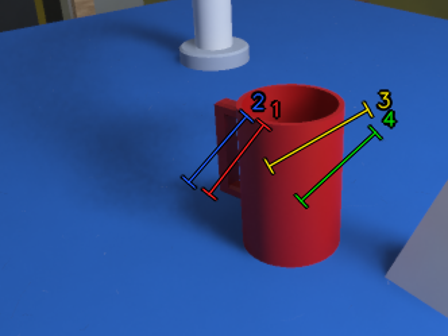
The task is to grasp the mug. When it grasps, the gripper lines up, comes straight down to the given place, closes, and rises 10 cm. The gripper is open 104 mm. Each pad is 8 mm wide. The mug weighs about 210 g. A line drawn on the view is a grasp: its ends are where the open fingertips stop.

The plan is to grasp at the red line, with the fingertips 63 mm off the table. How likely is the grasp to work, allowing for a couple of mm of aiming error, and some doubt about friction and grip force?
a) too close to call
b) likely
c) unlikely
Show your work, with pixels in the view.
Open fingertips: (209, 194) and (263, 124)
Way in: clear.
The fingers overlap it by 41 mm from their tips.
Width at the pads: 32 mm
Once gripped, the pads press on it head-on.
Weight: about 210 g
Center of mass: (283, 178), 27 mm horizontally from the middle of where it's gripped
The pads can hold that.
Answer: b
